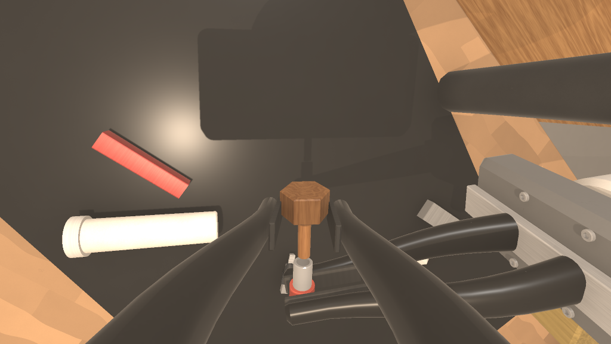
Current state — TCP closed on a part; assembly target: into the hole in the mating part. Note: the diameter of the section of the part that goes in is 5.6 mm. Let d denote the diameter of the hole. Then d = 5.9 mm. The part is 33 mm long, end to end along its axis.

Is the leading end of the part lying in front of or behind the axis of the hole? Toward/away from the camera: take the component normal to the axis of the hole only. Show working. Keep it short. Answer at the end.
Leading end at (303, 255), hole at (303, 261)
Gap along the axis ≈ 0.6 mm
Pushed straight in, it lands at (303, 256)
Its miss has a component of 5.0 px away from the viewer
Scale that way ≈ 1.43 px/mm
Offset = 5.0 / 1.43 = 3.5 mm
Answer: Behind
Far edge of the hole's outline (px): (303, 257)
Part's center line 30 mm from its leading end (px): (305, 195)
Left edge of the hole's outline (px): (296, 261)
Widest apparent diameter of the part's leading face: 13 px
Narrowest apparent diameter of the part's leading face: 8 px
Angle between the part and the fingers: 77 degrees
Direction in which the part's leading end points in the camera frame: [-0.02, 0.93, 0.38]
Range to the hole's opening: 14.1 cm
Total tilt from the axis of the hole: 1 degree
